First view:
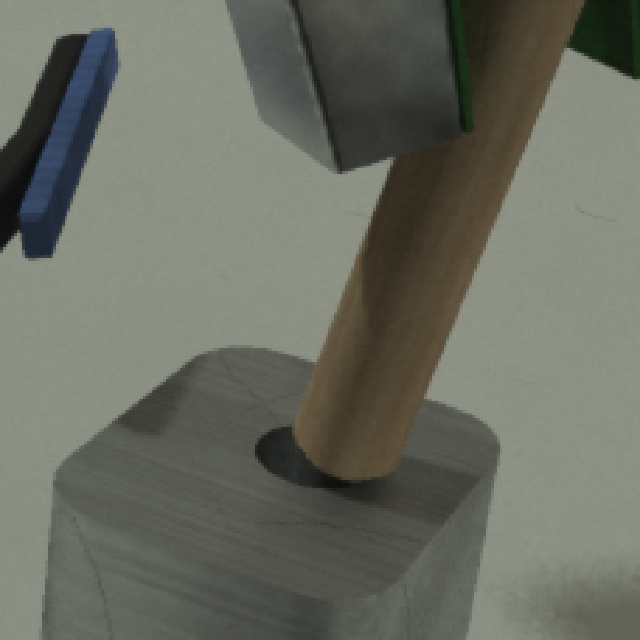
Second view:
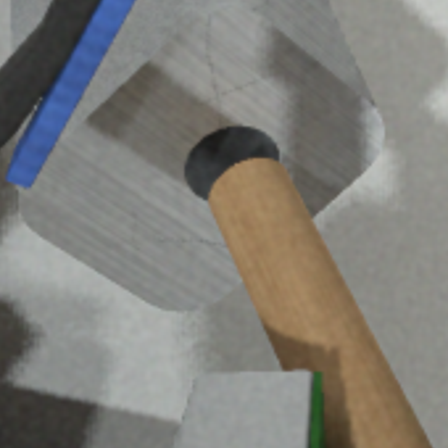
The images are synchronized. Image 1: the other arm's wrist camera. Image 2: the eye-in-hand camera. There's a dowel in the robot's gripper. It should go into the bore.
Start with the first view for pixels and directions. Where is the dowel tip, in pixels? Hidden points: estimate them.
[340, 457]
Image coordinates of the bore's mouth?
[317, 455]
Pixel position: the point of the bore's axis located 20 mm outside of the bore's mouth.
[350, 223]
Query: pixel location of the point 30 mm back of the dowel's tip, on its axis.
[471, 119]
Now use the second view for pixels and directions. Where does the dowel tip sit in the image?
[244, 181]
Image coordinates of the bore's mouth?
[232, 165]
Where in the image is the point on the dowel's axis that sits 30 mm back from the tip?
[360, 419]
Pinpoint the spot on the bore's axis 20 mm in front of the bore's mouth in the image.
[269, 302]
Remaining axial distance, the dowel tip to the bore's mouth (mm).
1 mm
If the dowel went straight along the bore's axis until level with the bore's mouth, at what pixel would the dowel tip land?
[243, 177]
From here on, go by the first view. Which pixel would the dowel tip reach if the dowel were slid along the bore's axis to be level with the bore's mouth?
[339, 465]
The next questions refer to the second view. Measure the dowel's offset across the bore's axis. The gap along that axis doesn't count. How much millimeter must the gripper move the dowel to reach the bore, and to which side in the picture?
1 mm to the left
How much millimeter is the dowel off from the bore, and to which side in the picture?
1 mm to the right
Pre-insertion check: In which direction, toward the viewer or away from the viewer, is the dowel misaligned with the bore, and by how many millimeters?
Away from the viewer, 2 mm
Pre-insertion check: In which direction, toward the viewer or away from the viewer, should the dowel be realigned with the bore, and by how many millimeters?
Toward the viewer, 2 mm
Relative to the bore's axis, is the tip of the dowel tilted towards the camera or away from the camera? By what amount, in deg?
Towards, 8°
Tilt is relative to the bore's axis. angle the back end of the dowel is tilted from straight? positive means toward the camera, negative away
-8°
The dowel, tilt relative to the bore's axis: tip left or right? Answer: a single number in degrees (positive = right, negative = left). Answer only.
-8
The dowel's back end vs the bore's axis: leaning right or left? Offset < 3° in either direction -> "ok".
Right
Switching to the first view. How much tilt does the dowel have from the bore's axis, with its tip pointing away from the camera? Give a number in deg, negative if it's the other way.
+2
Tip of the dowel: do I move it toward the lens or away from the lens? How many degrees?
Toward the lens, 2°
